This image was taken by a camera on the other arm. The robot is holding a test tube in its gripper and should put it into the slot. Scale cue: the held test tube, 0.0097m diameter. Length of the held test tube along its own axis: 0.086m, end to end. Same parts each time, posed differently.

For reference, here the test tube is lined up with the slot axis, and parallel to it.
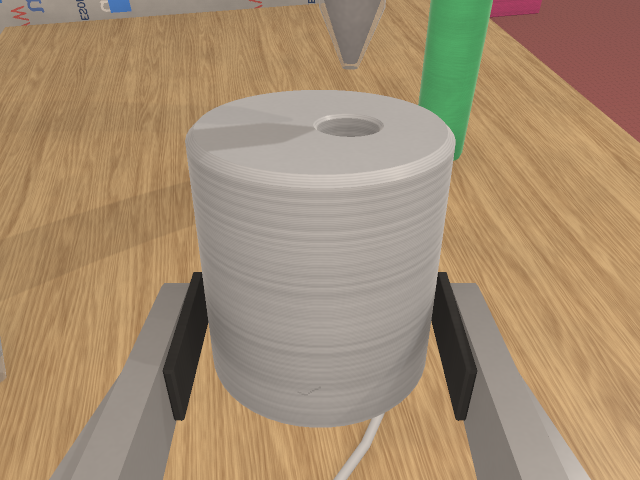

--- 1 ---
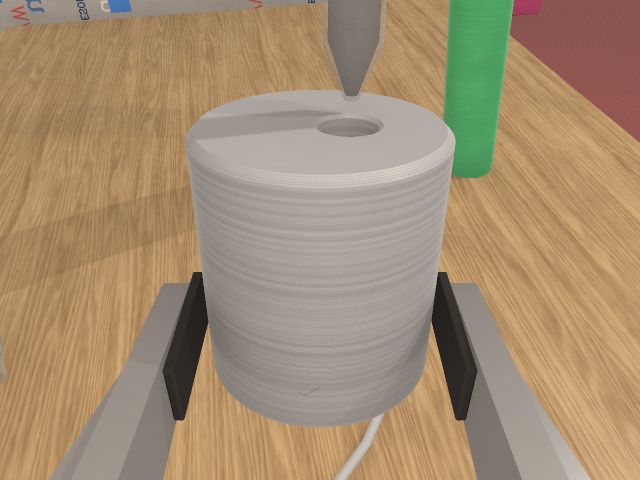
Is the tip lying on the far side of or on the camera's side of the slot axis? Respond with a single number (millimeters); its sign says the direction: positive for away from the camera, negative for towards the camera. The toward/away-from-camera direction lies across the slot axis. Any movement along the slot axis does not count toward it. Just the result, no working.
5.5
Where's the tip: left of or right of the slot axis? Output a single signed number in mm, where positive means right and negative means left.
0.4
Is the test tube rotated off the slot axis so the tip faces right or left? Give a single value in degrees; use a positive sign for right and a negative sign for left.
0.0
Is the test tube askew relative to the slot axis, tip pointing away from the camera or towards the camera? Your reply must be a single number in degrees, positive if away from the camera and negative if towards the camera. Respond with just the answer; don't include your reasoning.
0.0
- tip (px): x=351, y=99
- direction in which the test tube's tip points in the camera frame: [0.00, 0.86, 0.51]

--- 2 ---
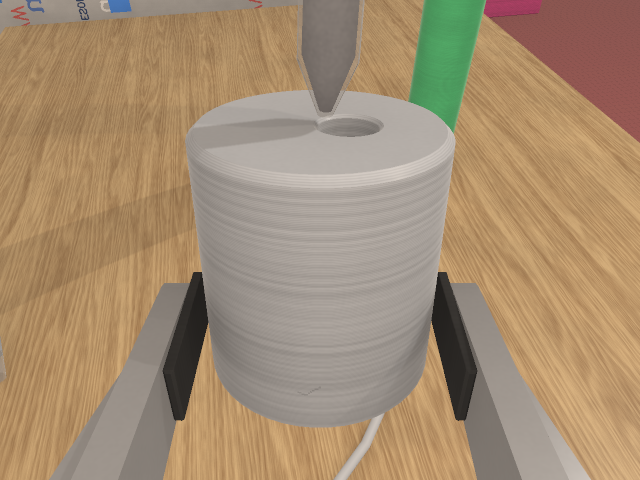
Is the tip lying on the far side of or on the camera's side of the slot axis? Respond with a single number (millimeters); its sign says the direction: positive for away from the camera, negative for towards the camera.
0.7
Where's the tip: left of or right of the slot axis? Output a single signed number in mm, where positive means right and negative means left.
-3.8
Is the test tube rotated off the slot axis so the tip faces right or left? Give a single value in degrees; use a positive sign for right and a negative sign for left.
-2.5
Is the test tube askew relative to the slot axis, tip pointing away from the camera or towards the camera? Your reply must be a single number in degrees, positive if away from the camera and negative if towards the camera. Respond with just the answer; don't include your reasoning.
1.5
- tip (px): x=325, y=115
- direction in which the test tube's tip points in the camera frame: [-0.05, 0.84, 0.53]

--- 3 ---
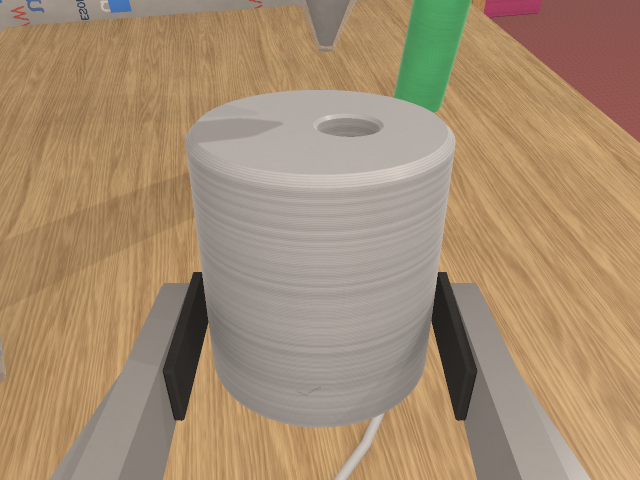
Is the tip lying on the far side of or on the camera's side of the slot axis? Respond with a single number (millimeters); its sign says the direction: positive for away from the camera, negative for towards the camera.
2.8
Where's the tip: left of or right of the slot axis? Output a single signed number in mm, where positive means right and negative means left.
-3.9
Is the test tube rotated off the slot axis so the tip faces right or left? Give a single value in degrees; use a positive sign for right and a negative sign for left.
-1.7
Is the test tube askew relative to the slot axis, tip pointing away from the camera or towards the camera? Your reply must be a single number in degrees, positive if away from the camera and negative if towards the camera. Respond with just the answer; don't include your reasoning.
0.3
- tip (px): x=325, y=50
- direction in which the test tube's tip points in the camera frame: [-0.03, 0.86, 0.51]

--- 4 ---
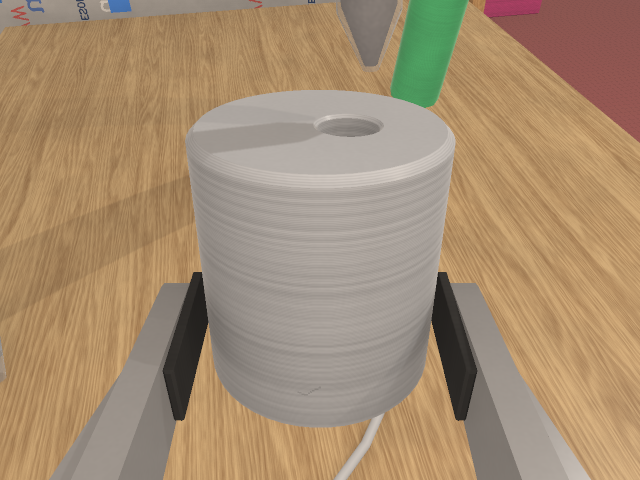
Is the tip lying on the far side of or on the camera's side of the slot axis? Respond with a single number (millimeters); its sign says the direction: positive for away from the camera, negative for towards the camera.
1.1
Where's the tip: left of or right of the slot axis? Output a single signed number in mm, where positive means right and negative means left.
3.2
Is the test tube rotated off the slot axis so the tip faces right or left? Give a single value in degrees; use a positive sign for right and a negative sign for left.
4.4
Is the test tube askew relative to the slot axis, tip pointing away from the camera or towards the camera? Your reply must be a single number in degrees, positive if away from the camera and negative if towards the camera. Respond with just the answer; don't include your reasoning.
3.9
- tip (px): x=370, y=69
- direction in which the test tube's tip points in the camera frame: [0.08, 0.82, 0.56]

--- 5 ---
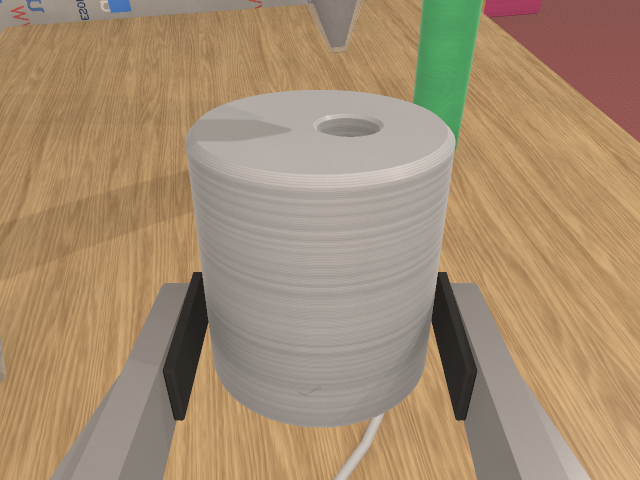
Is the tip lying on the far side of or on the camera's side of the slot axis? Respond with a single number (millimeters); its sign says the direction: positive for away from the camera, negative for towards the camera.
-0.3
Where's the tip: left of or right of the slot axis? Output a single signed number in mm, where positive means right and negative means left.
-1.9
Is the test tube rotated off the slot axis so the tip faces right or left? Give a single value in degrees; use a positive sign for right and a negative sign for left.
4.9
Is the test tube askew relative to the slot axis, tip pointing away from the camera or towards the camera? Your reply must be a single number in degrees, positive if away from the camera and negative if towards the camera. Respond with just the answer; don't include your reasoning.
-13.7
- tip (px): x=338, y=52
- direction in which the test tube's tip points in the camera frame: [0.07, 0.95, 0.29]

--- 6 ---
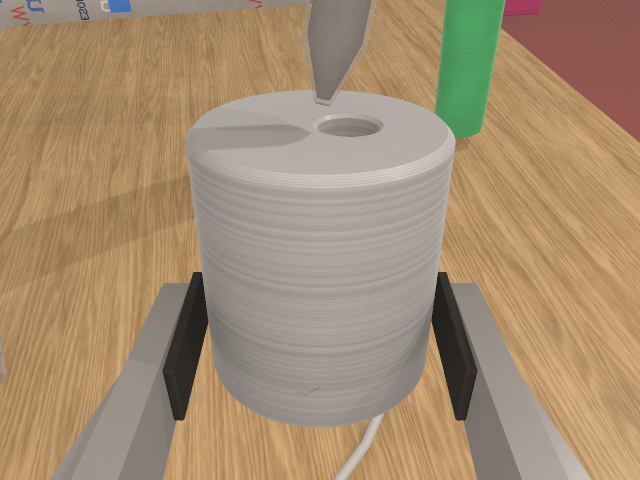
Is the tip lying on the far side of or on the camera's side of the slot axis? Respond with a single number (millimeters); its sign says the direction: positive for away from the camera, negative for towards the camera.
-3.4
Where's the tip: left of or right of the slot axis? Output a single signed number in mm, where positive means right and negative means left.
-4.1
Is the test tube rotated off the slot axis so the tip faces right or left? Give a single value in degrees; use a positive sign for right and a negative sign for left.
-10.4
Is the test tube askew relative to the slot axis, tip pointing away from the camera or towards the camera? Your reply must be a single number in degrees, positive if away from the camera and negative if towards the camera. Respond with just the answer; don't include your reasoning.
-9.1
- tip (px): x=322, y=104
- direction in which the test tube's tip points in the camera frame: [-0.19, 0.91, 0.37]

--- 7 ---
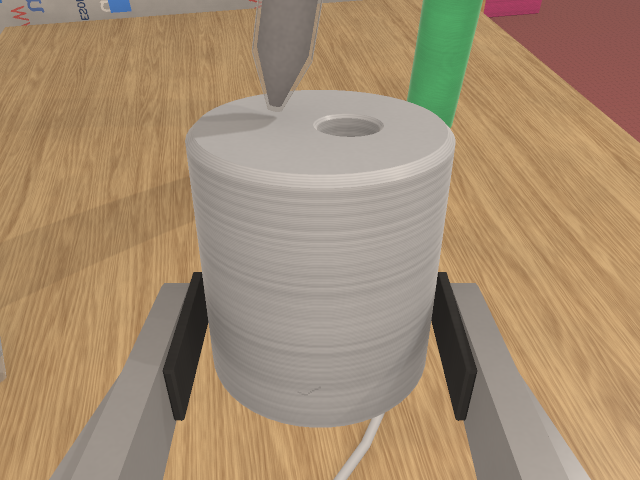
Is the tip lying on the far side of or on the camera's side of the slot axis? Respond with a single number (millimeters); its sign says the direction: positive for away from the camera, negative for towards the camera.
3.7
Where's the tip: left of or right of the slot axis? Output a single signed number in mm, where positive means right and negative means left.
-12.1
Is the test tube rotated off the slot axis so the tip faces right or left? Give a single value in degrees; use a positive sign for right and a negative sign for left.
-10.1
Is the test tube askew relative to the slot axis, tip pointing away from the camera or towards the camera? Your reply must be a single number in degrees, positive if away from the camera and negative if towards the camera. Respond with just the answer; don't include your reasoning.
0.0
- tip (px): x=274, y=109
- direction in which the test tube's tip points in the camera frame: [-0.18, 0.85, 0.50]
